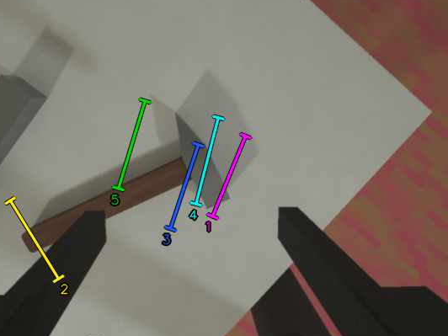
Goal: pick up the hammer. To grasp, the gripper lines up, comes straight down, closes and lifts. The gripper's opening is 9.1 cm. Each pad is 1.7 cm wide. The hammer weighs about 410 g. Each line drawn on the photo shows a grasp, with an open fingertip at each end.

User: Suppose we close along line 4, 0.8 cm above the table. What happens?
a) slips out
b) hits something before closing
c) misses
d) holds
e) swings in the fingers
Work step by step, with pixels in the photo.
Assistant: Open fingertips: (196, 204) and (218, 117)
Way in: clear.
The fingers overlap it by 1.7 cm from their tips.
Width at the pads: 4.2 cm
Once gripped, the pads press on it about 25° from head-on.
Weight: about 410 g
Center of mass: (190, 169), 1.4 cm horizontally from the middle of where it's gripped
The pads can hold that.
Answer: d
